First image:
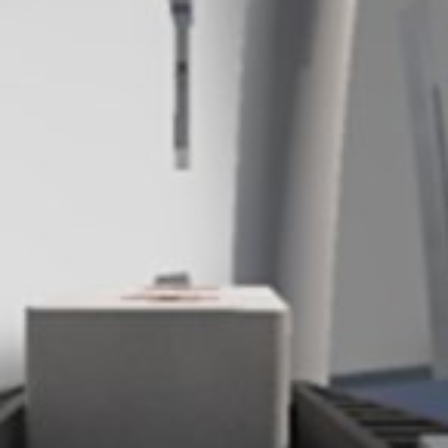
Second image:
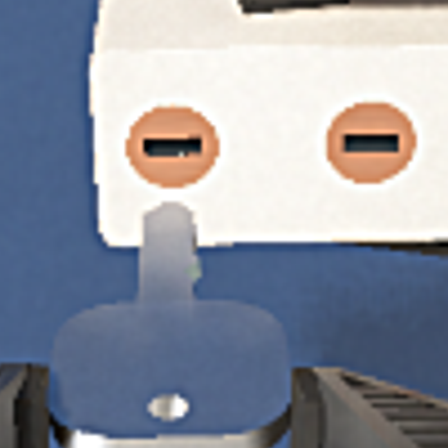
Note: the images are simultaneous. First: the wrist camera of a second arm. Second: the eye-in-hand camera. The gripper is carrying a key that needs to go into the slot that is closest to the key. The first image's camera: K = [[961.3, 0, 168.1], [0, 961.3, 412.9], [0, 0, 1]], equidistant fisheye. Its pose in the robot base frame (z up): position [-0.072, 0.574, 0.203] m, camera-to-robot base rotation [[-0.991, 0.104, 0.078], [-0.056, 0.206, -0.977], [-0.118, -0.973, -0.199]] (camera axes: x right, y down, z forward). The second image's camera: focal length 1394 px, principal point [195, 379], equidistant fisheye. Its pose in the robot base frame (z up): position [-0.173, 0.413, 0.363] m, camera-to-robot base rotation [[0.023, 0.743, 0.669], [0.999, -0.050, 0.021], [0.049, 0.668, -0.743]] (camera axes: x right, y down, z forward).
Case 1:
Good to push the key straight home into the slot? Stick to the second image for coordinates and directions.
Yes. It's lined up and straight, so guide it straight in.
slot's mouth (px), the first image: [179, 288]
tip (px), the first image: [181, 168]
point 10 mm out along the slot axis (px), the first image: [180, 228]
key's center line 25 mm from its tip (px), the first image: [182, 21]
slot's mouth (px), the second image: [172, 147]
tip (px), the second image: [171, 210]
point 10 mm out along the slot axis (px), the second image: [172, 178]
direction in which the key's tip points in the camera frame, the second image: [-0.01, -0.58, 0.82]
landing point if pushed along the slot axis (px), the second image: [171, 145]
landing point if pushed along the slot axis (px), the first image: [181, 288]
